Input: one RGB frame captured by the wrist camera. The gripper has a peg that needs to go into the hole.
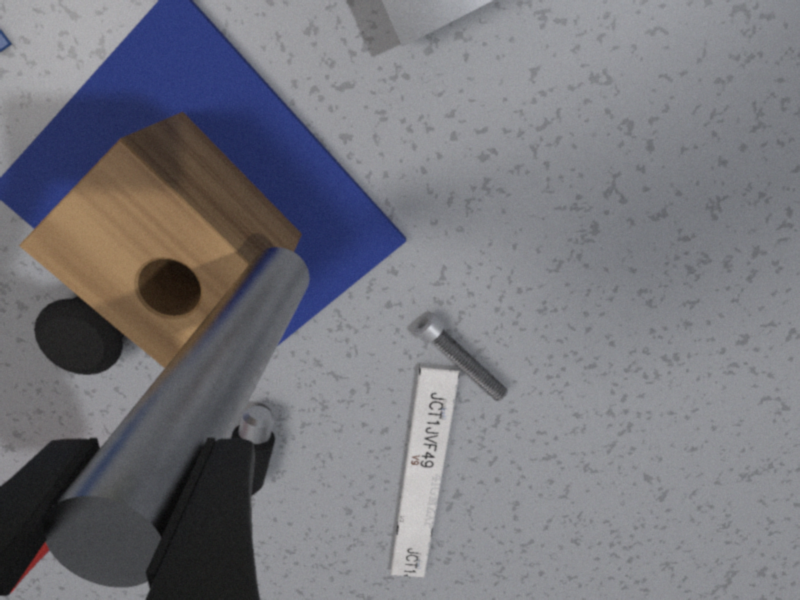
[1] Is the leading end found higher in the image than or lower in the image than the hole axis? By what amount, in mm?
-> higher, 9.9 mm
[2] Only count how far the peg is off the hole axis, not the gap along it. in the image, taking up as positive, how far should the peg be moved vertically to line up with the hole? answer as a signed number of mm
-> -9.9 mm
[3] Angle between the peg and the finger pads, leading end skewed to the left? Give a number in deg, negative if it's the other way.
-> -4
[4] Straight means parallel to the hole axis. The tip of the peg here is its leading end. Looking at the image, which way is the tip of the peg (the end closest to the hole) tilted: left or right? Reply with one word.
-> right
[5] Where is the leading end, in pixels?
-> (279, 275)
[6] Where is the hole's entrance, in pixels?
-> (168, 289)
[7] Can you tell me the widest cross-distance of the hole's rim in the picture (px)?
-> 65 px
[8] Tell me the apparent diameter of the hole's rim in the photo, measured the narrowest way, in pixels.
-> 54 px
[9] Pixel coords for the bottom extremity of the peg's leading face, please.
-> (281, 302)
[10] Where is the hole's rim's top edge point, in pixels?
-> (163, 259)
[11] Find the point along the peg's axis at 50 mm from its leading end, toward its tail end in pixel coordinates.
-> (224, 359)
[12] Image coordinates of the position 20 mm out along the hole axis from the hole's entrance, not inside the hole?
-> (145, 316)
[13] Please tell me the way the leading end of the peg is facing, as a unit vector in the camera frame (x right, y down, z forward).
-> [0.07, -0.42, 0.91]
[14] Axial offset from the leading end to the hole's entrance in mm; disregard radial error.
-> 12.4 mm
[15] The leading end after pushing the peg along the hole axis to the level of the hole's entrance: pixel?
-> (286, 260)
